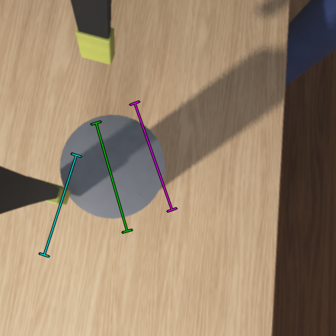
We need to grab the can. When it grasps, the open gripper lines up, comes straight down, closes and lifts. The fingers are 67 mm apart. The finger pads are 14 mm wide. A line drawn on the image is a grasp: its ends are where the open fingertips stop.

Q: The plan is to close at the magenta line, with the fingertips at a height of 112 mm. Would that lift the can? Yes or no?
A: No
